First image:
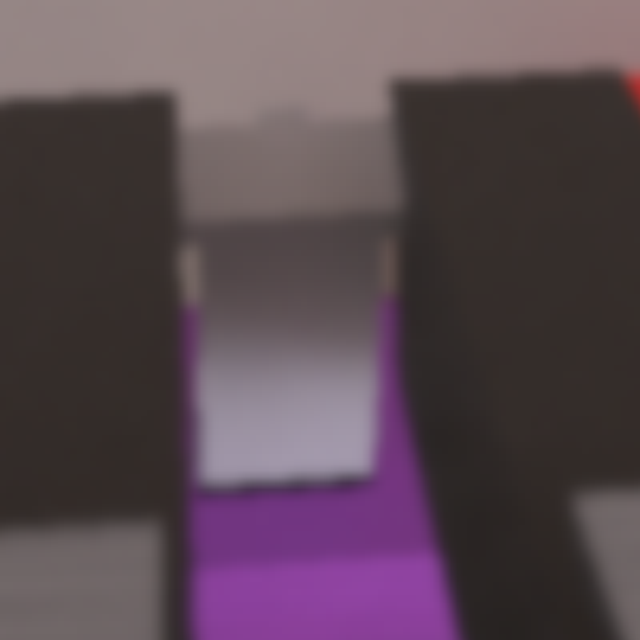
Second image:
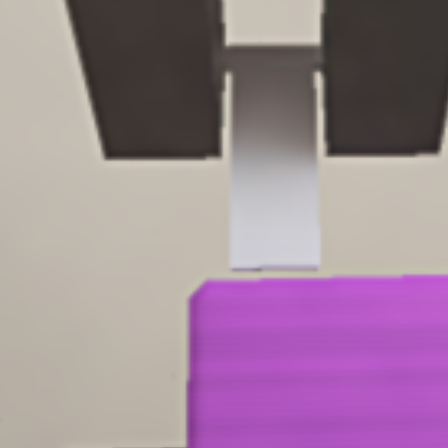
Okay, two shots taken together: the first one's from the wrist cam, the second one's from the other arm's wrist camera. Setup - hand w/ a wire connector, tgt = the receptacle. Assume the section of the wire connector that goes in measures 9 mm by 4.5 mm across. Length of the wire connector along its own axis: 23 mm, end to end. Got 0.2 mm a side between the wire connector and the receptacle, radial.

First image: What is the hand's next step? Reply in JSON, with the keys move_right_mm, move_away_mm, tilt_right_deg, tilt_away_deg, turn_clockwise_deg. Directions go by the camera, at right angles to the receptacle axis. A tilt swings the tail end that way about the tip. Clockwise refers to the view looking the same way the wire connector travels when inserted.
{"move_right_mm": 0.0, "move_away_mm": 0.1, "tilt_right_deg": 0, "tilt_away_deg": 0, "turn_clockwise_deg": 0}
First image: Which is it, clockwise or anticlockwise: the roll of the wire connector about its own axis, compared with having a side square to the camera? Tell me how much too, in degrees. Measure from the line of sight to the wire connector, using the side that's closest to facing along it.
6° anticlockwise
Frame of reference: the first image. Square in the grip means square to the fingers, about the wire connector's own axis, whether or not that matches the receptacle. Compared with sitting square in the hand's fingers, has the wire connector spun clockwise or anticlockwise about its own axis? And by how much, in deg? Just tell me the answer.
0°
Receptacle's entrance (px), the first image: (282, 444)
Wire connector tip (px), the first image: (283, 438)
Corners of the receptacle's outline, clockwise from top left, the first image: (194, 403), (363, 393), (374, 486), (197, 498)
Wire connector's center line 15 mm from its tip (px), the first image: (286, 270)
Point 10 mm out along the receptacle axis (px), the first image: (285, 335)
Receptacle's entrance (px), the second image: (275, 278)
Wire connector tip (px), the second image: (275, 270)
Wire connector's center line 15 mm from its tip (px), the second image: (273, 124)
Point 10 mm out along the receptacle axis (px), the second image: (274, 180)
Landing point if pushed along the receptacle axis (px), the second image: (275, 278)
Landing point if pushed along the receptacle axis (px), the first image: (283, 446)
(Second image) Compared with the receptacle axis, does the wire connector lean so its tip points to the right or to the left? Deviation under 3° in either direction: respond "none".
none
